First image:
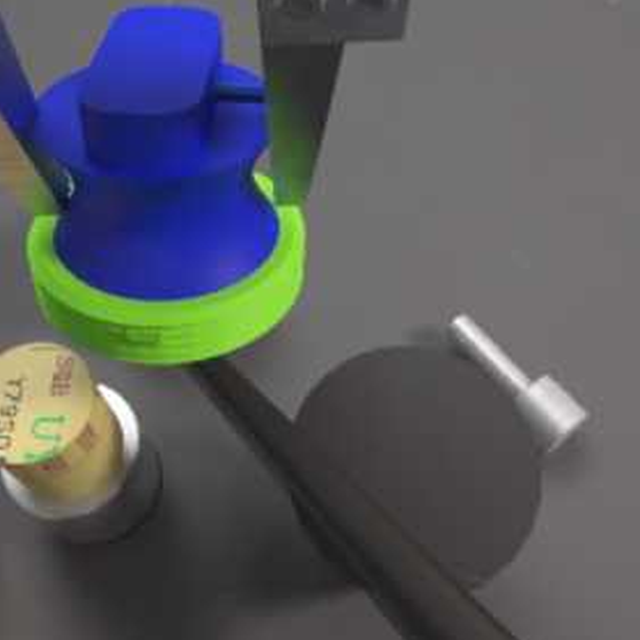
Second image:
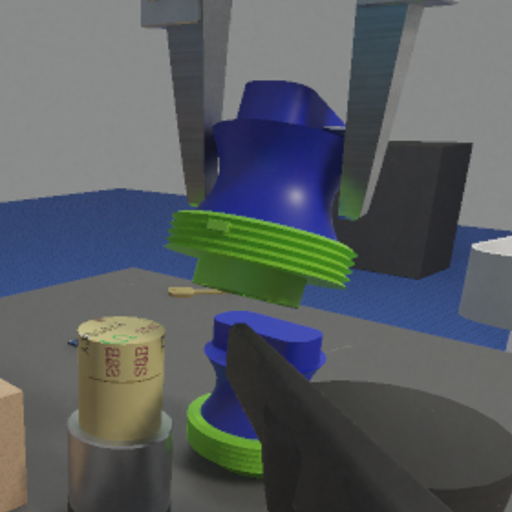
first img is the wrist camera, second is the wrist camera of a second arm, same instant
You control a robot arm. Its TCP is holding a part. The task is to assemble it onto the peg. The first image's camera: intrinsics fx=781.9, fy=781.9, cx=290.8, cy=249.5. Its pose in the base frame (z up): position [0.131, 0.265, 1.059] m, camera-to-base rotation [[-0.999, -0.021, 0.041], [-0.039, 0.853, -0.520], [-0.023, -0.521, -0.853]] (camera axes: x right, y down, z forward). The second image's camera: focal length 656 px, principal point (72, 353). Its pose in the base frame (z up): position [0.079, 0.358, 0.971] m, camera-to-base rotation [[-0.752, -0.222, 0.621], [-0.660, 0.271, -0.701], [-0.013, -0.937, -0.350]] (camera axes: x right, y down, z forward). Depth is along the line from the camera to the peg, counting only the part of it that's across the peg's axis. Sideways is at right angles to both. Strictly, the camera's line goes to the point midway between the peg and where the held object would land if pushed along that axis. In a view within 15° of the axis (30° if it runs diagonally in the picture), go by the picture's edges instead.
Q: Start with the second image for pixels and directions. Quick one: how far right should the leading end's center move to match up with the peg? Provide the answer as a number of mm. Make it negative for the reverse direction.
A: -34.4
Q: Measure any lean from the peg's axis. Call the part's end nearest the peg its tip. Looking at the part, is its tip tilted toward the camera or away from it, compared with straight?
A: toward
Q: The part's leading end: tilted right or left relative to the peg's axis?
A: Left
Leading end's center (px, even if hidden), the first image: (174, 296)
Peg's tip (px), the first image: (30, 400)
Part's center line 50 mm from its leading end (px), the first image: (156, 68)
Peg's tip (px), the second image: (121, 329)
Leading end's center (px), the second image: (244, 295)
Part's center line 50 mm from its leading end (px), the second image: (294, 116)
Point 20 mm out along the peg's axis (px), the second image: (122, 262)
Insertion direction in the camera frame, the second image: [0.01, 0.94, 0.35]
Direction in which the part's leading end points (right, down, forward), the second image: [-0.24, 0.96, 0.13]
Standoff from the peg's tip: 11.2 mm
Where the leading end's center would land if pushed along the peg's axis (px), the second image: (241, 333)
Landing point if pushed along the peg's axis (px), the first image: (181, 321)
